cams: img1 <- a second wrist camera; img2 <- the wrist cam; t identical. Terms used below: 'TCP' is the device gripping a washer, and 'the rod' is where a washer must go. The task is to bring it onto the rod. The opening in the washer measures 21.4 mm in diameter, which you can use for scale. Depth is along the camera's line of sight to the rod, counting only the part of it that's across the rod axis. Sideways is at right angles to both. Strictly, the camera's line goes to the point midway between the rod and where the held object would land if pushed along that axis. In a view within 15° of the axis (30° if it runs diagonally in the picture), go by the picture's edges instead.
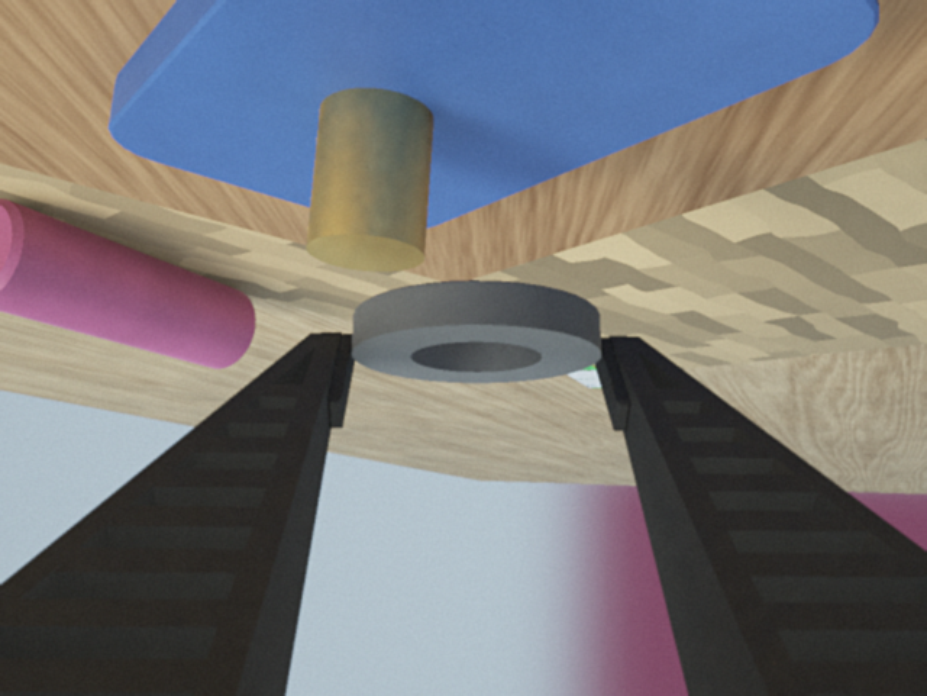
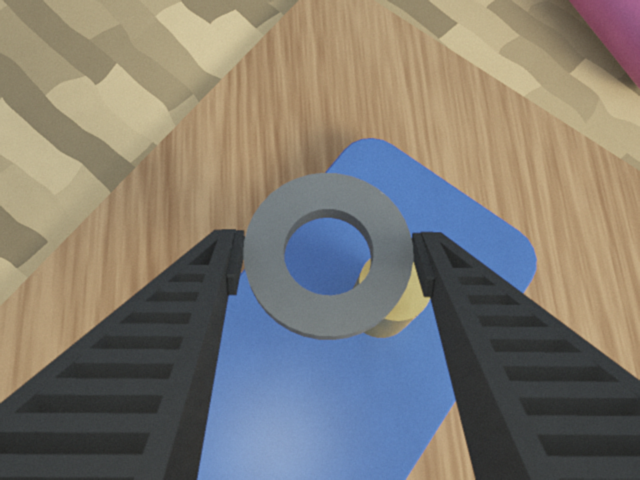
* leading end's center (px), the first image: (476, 318)
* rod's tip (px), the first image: (365, 254)
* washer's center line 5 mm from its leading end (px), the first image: (476, 347)
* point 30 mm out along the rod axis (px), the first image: (350, 438)
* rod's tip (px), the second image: (395, 284)
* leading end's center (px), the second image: (327, 258)
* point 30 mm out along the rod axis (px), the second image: (422, 247)
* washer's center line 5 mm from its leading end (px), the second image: (328, 253)
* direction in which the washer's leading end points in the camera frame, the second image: [-0.03, 0.30, 0.95]
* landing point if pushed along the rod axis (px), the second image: (324, 268)
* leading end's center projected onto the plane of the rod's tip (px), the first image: (479, 268)
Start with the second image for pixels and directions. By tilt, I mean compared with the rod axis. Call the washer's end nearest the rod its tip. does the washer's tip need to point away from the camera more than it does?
no
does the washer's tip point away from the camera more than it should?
yes
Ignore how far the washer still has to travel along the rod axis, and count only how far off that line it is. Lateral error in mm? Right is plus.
-18.4 mm
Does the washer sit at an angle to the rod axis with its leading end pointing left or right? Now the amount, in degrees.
2° right
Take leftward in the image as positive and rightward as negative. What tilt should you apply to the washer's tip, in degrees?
2°
